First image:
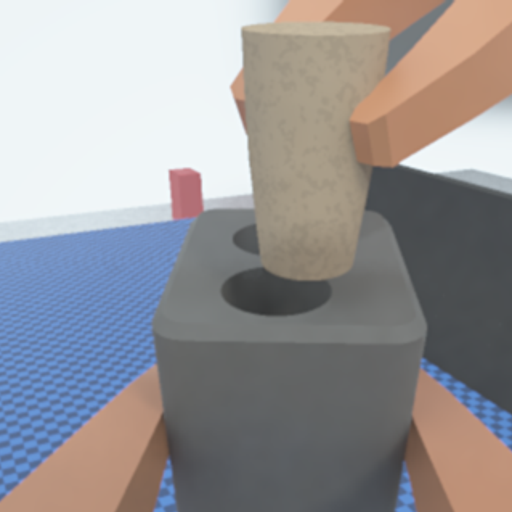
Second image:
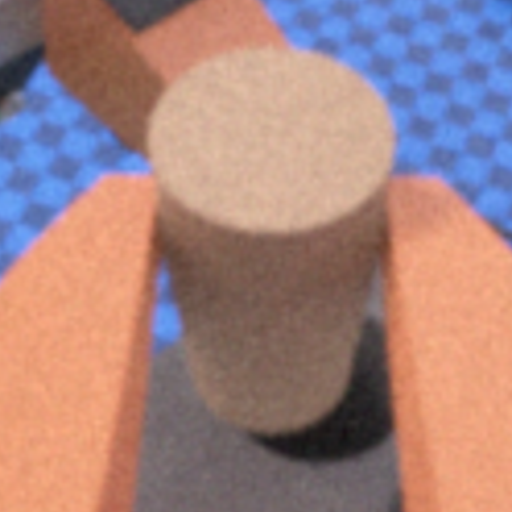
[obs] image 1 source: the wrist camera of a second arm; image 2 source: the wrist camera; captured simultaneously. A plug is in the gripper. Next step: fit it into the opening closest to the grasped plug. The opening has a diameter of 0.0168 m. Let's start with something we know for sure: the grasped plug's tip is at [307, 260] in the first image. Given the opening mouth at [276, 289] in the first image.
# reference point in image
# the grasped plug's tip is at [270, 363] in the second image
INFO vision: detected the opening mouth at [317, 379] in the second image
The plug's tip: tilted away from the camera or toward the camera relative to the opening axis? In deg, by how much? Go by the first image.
0°

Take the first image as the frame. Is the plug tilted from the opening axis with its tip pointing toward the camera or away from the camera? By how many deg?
0°

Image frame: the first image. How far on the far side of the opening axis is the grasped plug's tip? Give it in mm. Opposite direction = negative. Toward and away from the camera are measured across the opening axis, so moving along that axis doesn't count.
-1

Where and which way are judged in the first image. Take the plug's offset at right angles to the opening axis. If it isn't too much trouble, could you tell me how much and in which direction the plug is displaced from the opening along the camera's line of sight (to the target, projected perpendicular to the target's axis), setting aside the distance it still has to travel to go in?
1 mm toward the camera
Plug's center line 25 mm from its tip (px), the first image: [313, 63]
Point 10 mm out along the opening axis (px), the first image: [276, 224]
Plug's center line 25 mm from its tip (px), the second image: [271, 168]
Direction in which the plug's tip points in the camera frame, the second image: [0.00, 0.65, 0.76]
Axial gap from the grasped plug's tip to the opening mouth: 5 mm
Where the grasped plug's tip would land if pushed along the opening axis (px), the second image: [269, 398]
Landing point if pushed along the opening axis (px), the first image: [305, 293]

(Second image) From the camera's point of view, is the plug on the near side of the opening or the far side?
The near side.

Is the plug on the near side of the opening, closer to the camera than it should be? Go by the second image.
Yes
